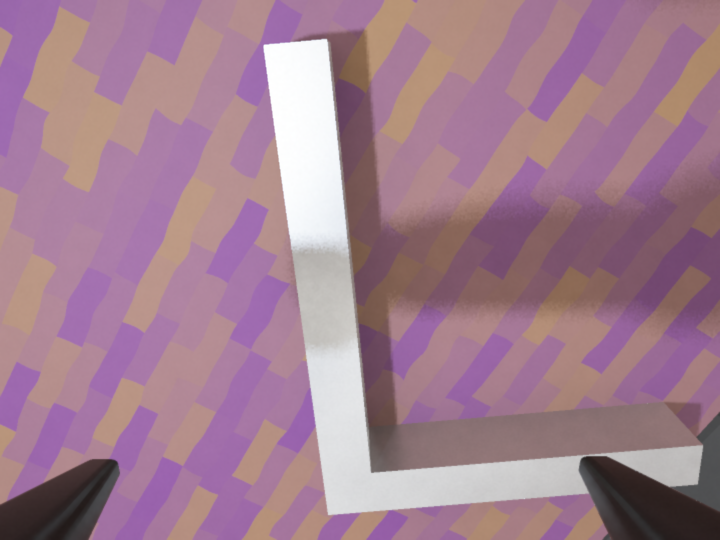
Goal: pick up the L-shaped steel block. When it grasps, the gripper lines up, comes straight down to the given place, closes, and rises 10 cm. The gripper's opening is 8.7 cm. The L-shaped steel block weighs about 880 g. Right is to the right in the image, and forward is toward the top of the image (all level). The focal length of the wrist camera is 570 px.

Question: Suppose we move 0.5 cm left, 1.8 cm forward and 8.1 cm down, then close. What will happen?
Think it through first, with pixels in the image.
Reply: Open fingertips: [194, 247] and [473, 247]
Their height above the table: 1.4 cm
Way in: clear.
The fingers overlap it by 1.2 cm from their tips.
Width at the pads: 1.6 cm
Once gripped, the pads press on it head-on.
Weight: about 880 g
Center of mass: [417, 367], 5.3 cm horizontally from the middle of where it's gripped
That's more twist than the pads can resist.
Answer: It swings in the fingers, since they grip too far from its center of mass.
